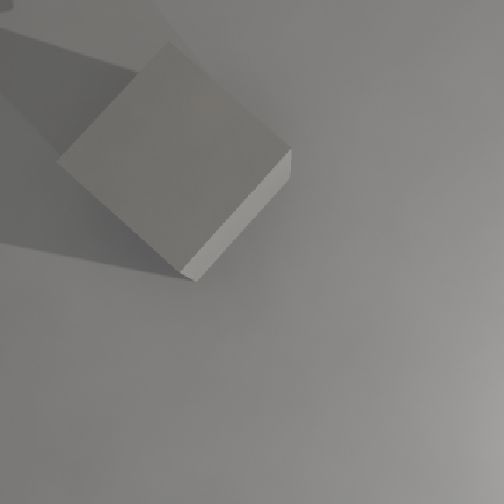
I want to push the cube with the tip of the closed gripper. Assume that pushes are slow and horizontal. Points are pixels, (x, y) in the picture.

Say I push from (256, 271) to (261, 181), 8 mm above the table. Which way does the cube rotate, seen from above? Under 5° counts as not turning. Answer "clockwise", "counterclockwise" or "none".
counterclockwise
